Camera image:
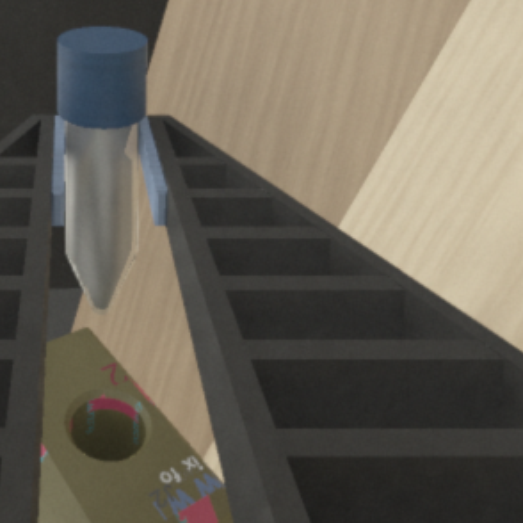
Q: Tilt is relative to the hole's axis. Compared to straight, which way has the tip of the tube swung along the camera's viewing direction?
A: Away from the camera
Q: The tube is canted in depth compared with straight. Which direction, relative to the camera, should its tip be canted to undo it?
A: Toward the camera
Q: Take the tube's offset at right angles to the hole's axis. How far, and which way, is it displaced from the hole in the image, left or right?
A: 1.7 mm left
